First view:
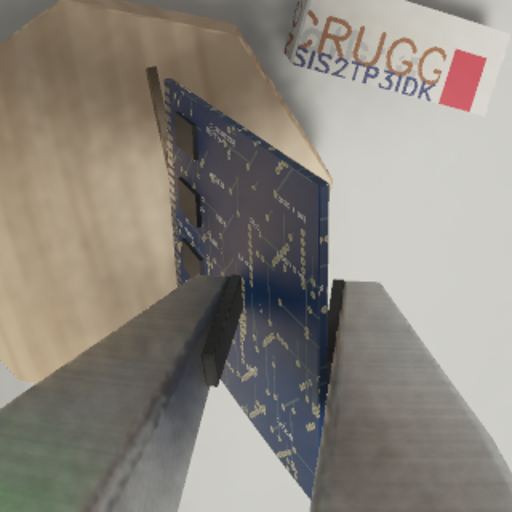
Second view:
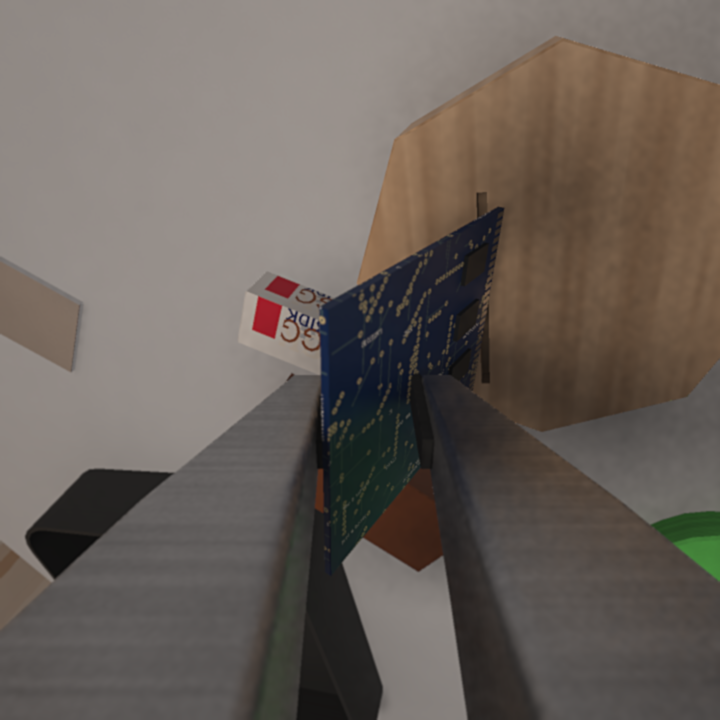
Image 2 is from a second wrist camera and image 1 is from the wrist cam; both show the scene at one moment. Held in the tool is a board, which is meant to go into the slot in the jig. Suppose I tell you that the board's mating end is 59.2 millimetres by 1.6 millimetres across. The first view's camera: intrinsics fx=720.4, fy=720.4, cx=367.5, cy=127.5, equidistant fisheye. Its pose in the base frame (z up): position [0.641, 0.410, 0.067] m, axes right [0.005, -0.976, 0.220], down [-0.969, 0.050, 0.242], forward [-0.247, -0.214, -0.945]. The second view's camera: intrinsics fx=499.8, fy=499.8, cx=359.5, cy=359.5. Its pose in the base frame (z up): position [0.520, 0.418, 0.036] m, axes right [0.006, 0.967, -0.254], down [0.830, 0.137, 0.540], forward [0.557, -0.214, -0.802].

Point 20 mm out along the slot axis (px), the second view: (479, 332)
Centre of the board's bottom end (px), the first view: (174, 208)
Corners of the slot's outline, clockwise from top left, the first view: (145, 68), (156, 65), (209, 297), (199, 299)
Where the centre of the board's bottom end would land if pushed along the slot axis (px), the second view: (485, 297)
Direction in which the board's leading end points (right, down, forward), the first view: [-0.53, -0.26, 0.81]
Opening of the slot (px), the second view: (483, 298)
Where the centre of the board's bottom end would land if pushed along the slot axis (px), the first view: (175, 189)
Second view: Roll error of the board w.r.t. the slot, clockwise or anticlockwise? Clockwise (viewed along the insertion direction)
Clockwise
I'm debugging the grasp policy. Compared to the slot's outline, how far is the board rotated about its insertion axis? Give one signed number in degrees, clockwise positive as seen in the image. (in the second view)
9°
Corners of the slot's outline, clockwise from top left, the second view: (476, 192), (487, 191), (489, 383), (481, 383)
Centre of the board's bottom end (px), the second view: (482, 318)
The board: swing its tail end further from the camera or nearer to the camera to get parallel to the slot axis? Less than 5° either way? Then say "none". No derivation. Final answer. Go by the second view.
none
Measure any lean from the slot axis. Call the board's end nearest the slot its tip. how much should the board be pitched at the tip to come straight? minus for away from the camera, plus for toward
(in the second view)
+3°
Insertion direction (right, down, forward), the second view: [0.25, -0.54, 0.80]
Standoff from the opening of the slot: 12.5 mm
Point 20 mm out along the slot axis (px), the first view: (174, 219)
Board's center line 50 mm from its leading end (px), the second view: (384, 410)
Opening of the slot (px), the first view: (177, 189)
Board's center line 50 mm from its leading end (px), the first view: (267, 313)
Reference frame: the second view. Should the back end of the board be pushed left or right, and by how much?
Right, 19°
